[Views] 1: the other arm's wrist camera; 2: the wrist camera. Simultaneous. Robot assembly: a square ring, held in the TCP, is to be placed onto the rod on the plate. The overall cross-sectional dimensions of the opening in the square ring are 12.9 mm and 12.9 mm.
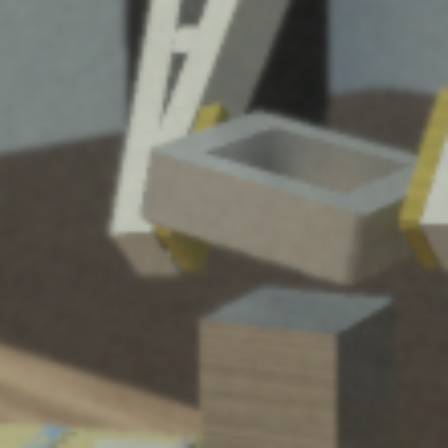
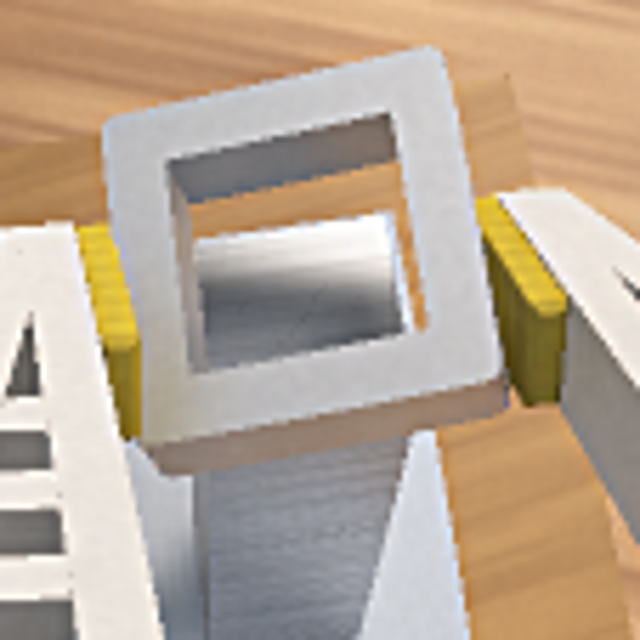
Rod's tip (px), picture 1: (298, 309)
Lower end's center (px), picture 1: (294, 228)
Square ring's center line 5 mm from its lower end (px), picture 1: (305, 172)
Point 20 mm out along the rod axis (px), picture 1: (296, 74)
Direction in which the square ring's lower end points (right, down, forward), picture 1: [-0.11, 0.91, 0.40]
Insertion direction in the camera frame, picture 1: [0.06, 0.95, 0.29]
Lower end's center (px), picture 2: (312, 284)
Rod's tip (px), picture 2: (298, 325)
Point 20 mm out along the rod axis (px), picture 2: (310, 171)
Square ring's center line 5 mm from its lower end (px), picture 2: (296, 250)
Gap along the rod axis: 6.9 mm
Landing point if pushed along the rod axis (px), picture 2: (308, 331)
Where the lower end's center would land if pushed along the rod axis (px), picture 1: (295, 307)
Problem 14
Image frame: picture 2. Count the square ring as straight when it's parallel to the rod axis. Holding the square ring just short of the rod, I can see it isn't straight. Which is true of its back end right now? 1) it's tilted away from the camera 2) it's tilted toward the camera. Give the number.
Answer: 2
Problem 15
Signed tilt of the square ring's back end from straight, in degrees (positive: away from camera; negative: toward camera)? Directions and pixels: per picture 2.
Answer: -2.6°
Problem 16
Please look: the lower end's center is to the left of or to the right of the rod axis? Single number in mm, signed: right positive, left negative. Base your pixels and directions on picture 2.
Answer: +0.6
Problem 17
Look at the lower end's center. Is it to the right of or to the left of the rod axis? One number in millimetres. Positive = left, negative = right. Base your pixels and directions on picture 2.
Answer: -0.6
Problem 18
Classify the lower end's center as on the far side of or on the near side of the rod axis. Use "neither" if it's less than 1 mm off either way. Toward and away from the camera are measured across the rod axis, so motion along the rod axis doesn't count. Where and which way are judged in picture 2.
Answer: neither
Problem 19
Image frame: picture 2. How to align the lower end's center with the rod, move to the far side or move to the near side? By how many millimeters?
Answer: 0.4 mm to the far side
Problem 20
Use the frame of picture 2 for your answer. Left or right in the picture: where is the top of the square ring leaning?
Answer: Left
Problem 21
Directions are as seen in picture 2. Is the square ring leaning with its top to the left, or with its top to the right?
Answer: Top to the left
